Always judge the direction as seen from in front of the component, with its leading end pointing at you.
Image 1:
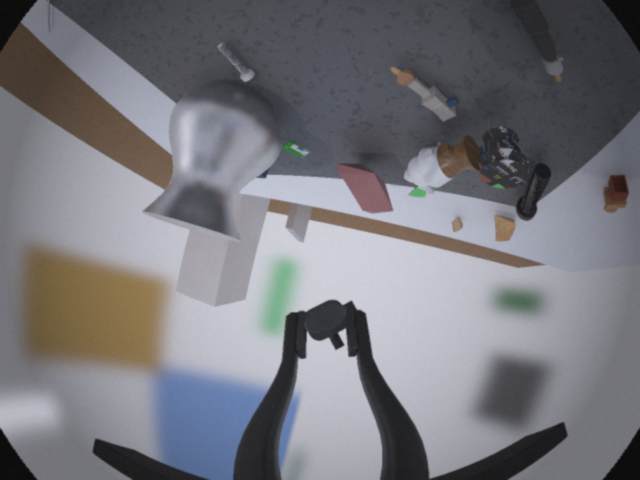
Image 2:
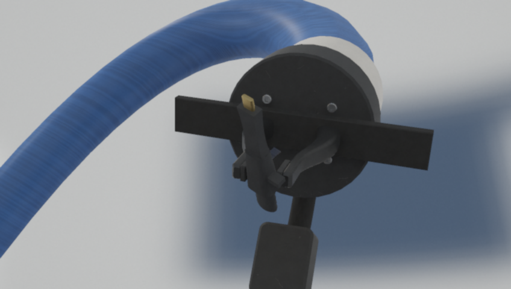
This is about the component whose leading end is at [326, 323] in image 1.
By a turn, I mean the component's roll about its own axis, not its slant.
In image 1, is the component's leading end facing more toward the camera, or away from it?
away
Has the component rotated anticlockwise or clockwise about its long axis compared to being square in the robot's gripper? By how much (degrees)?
25° clockwise
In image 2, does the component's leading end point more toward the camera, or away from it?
toward
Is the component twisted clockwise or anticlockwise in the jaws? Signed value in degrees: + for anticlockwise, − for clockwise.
-25
